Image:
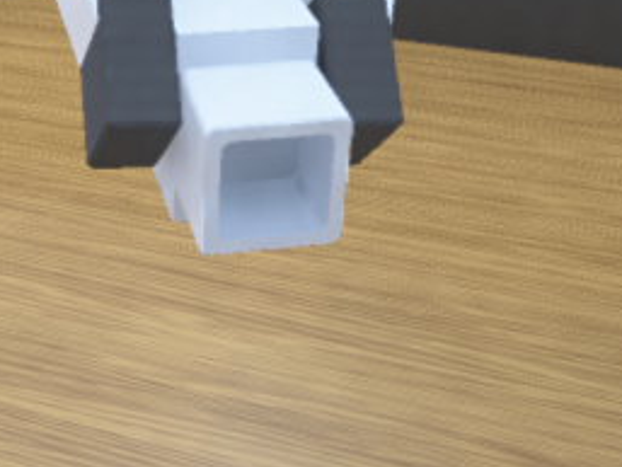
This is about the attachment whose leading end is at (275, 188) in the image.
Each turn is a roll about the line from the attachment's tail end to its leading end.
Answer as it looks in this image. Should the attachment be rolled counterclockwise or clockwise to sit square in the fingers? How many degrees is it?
Clockwise, 4.6 degrees
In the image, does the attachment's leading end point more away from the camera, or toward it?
Toward
